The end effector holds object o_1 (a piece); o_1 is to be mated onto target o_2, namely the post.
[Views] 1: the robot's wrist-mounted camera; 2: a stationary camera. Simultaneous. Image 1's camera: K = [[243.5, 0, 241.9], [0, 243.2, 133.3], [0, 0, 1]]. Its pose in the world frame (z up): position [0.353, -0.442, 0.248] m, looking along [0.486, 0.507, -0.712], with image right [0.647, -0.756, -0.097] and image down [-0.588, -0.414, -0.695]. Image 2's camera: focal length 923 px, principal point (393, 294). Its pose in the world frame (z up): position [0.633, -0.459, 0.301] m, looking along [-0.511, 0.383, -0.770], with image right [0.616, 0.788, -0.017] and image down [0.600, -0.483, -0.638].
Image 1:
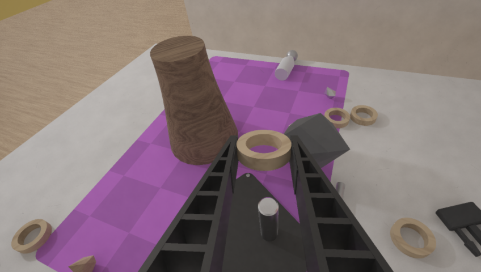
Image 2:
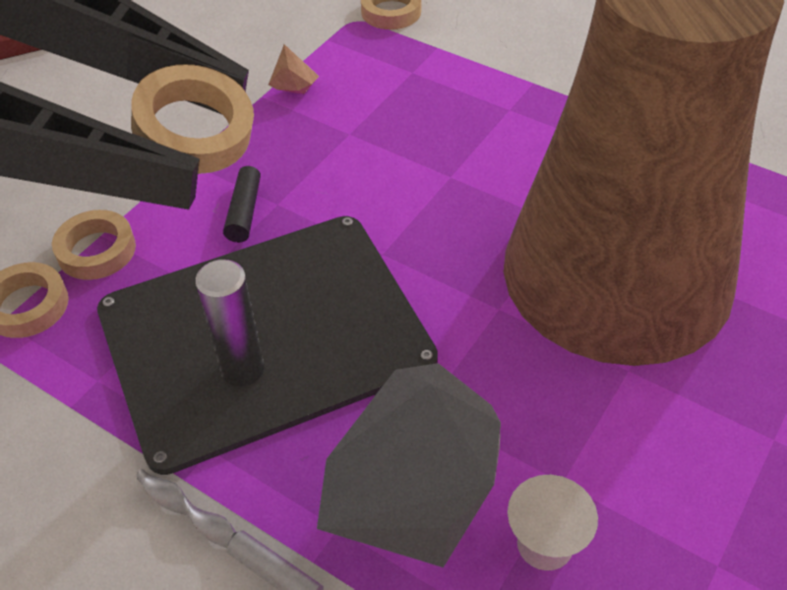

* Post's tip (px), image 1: (268, 205)
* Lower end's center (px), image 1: (263, 154)
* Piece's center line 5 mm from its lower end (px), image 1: (263, 148)
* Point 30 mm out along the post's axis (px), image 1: (267, 185)
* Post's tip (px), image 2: (219, 275)
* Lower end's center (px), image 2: (191, 129)
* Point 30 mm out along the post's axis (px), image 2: (204, 214)
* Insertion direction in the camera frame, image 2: [0.02, 0.64, 0.77]
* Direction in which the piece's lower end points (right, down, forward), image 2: [-0.24, 0.54, 0.81]
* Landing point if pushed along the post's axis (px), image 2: (225, 273)
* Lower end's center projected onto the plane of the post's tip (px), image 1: (266, 203)
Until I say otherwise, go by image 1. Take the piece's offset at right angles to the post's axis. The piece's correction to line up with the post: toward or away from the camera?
Toward
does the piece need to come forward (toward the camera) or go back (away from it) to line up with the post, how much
forward, 2 mm
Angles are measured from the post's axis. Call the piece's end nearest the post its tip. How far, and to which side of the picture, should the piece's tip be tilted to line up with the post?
2° to the right
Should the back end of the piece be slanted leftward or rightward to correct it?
It should be slanted leftward.
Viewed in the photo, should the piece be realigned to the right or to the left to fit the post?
Right
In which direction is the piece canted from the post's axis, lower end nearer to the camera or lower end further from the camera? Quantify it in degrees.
Nearer, 16 degrees
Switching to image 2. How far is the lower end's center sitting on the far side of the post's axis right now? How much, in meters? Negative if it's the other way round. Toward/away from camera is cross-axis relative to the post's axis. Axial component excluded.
0.000
